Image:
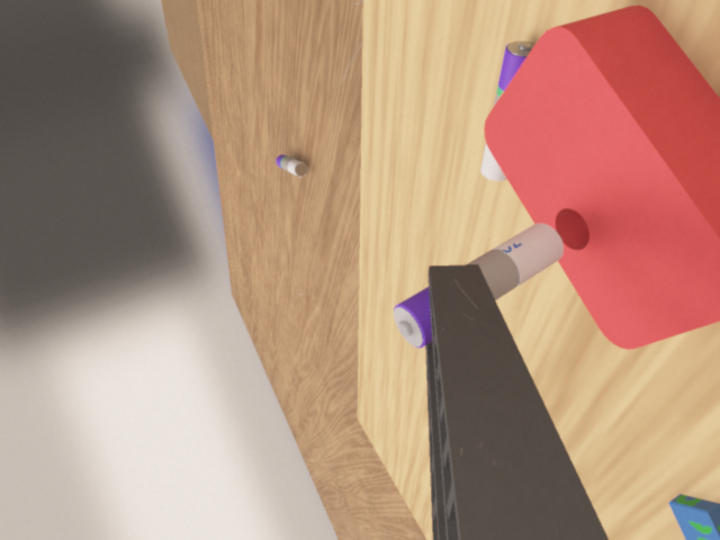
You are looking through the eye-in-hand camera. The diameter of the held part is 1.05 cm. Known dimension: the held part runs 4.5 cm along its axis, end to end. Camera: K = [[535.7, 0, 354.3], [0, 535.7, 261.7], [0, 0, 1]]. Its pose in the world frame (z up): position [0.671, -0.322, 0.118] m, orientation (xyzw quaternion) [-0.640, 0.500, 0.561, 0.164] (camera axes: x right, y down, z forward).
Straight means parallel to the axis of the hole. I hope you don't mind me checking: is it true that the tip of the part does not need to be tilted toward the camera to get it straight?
No
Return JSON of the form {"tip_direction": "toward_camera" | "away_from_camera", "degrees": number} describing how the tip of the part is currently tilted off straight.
{"tip_direction": "away_from_camera", "degrees": 4}
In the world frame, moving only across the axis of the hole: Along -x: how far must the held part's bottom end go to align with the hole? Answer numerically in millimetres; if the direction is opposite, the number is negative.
0
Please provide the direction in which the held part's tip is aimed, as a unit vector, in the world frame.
[0.03, 0.12, -0.99]
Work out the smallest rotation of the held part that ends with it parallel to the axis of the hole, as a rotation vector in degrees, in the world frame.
[-7, 2, 0]
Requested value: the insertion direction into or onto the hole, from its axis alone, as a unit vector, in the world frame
[0.00, 0.00, -1.00]
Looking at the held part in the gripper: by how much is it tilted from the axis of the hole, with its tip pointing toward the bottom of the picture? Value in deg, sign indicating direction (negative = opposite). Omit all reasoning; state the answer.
-6
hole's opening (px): (571, 229)
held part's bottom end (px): (546, 242)
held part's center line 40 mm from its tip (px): (422, 318)
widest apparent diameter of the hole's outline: 45 px
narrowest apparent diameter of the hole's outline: 31 px
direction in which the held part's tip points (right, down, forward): [0.81, -0.43, 0.40]
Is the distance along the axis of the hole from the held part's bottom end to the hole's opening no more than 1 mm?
no
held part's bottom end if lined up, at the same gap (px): (543, 241)
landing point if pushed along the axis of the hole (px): (574, 229)
